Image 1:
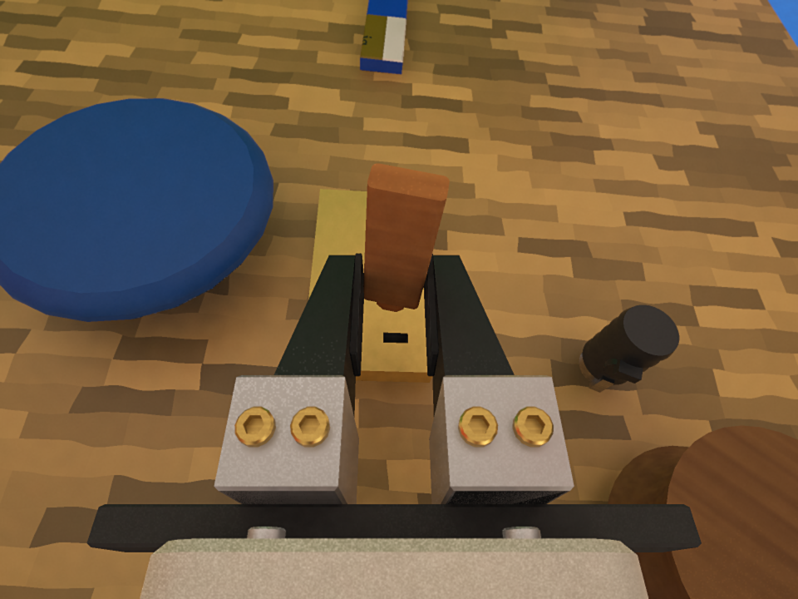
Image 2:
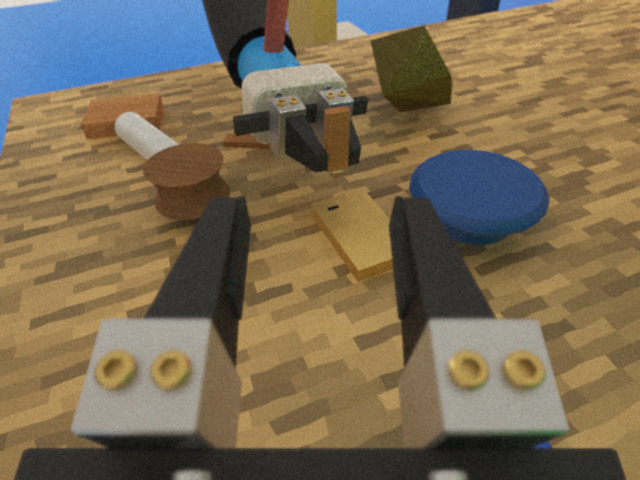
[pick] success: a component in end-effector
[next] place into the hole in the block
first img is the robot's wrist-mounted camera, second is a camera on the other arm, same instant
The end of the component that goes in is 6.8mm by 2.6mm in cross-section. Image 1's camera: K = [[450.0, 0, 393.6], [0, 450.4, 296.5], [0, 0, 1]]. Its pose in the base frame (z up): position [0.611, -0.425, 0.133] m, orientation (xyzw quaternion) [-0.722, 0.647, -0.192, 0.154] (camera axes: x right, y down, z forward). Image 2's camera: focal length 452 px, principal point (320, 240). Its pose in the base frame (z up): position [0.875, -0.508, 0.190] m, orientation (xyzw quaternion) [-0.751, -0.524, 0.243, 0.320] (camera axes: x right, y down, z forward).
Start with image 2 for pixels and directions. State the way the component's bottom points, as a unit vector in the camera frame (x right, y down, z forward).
[0.02, 0.72, 0.70]
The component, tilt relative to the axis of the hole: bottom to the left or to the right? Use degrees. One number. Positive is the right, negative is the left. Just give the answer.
-0.6
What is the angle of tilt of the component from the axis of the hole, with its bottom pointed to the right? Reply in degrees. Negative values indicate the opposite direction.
-0.6
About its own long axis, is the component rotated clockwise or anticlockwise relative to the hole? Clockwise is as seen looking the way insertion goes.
Clockwise
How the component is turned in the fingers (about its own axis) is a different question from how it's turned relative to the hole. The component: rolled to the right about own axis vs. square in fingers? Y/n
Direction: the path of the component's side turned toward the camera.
No
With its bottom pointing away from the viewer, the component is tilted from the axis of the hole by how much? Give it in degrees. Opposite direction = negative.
1.5
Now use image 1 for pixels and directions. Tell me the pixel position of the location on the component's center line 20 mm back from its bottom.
(396, 264)
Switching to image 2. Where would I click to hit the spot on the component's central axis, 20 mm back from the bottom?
(336, 149)
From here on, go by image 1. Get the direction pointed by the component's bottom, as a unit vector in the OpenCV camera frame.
[-0.08, 0.50, 0.86]
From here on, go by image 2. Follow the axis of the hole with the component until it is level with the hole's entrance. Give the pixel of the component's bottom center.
(336, 205)
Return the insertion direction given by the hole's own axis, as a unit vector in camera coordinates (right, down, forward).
[0.03, 0.73, 0.68]
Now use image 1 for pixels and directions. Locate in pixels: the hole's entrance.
(395, 337)
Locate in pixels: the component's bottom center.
(389, 308)
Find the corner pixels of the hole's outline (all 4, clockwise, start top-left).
(383, 332), (407, 333), (408, 343), (383, 342)
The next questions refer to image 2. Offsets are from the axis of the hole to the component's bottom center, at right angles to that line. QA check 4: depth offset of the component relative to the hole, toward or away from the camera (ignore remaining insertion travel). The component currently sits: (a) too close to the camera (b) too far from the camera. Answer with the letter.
b
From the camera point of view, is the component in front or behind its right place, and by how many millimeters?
Behind, 2 mm
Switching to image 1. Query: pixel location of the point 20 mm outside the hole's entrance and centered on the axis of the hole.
(401, 307)
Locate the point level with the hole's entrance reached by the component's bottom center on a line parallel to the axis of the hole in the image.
(384, 341)
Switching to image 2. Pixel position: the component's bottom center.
(336, 177)
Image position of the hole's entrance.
(333, 207)
